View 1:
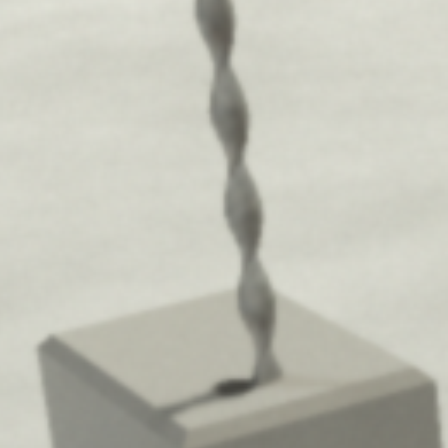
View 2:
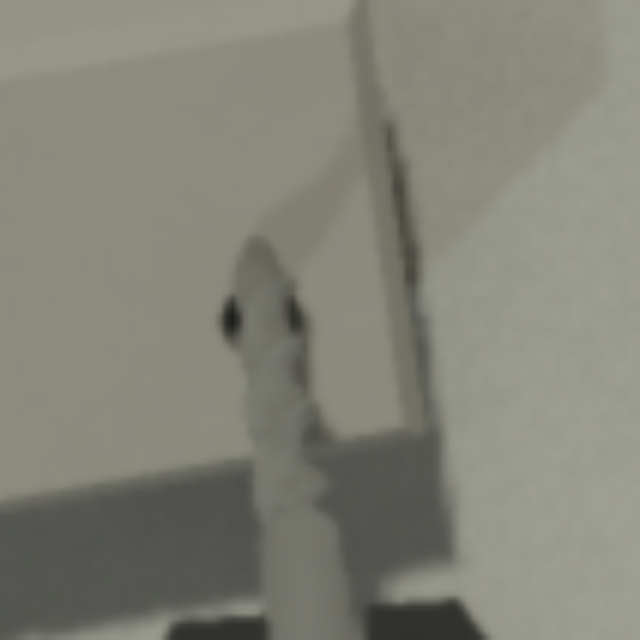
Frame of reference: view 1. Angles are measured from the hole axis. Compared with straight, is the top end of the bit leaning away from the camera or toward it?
Away
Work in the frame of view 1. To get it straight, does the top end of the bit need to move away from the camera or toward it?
Toward
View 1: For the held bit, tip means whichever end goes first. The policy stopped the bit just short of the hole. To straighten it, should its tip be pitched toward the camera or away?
Its tip should be pitched away from the camera.
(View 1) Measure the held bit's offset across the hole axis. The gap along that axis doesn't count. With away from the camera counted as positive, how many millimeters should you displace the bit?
-1 mm
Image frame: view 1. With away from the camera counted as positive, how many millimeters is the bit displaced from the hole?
1 mm
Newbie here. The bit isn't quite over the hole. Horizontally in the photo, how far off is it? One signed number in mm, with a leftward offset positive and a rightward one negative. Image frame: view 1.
-3 mm
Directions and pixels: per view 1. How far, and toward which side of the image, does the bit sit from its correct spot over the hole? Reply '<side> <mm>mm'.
right 3mm
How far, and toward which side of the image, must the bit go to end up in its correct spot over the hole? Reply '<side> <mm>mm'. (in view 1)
left 3mm
